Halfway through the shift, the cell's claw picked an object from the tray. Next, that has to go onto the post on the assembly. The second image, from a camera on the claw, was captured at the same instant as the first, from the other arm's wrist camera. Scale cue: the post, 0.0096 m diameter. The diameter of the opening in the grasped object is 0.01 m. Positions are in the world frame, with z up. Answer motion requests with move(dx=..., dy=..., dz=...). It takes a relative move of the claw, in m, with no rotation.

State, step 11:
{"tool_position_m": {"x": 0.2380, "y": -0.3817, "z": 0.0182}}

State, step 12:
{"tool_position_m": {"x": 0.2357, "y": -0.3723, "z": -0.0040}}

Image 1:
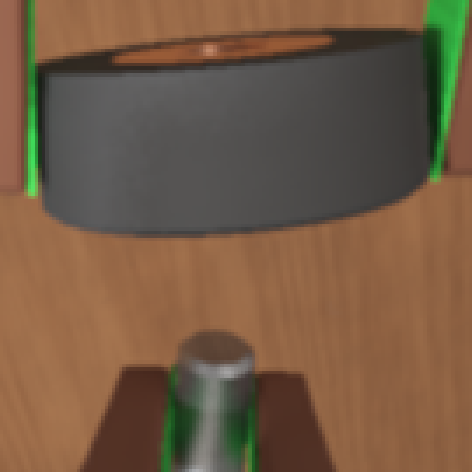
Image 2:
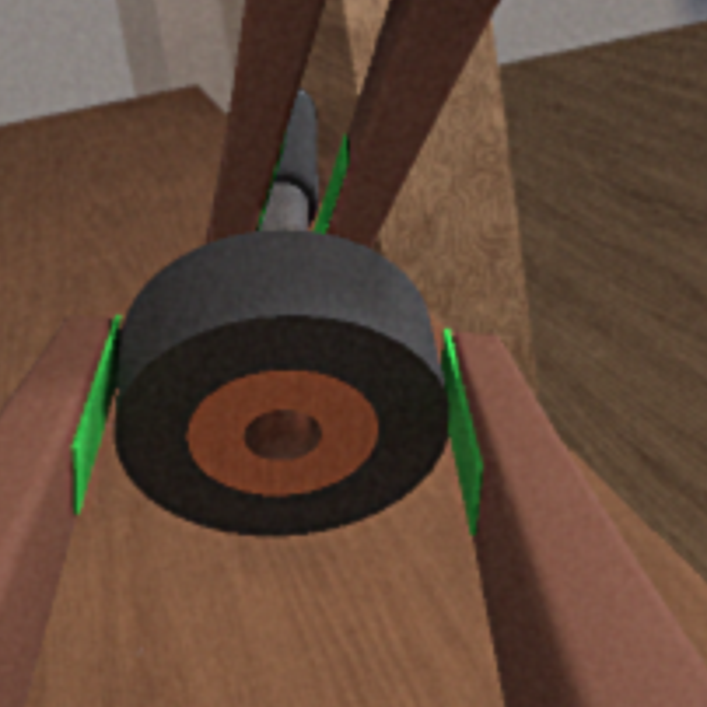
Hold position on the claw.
move(dx=0.0000, dy=0.0000, dz=0.0000)
